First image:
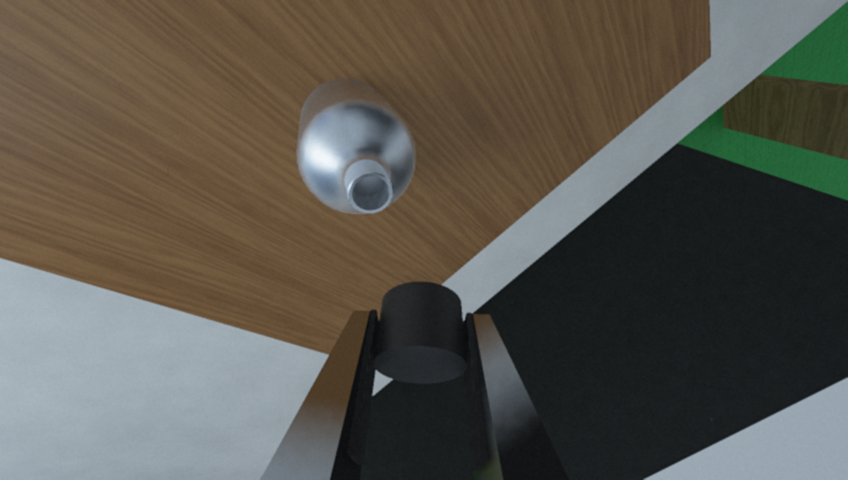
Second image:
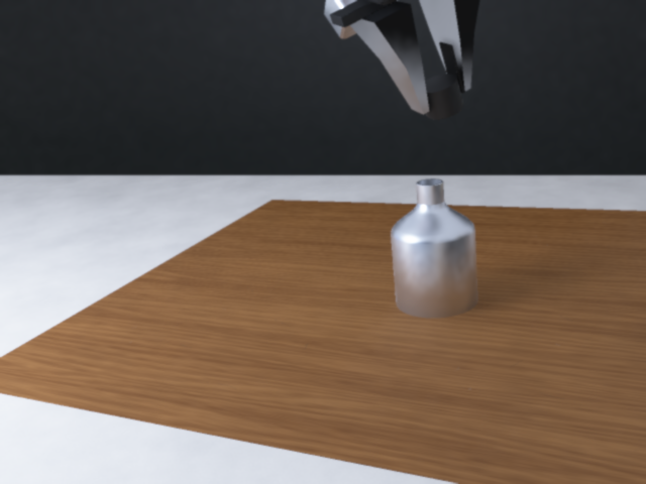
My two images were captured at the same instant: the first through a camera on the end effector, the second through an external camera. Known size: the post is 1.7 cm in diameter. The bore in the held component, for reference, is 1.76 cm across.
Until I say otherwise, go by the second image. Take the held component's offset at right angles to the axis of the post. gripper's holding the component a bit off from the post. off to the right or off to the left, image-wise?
to the right

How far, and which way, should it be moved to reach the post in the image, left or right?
11.6 mm left

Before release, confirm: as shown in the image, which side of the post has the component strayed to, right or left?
Right

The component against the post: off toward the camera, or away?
toward the camera

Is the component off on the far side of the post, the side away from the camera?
No

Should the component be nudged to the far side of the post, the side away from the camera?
Yes

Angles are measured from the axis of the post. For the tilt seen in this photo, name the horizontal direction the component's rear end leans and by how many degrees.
Left, 12°

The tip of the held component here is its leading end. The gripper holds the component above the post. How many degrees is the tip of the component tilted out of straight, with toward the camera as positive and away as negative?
-16°

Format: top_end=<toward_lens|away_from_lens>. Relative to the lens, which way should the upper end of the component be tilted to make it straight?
top_end=away_from_lens

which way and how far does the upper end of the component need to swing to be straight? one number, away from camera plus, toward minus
+16°
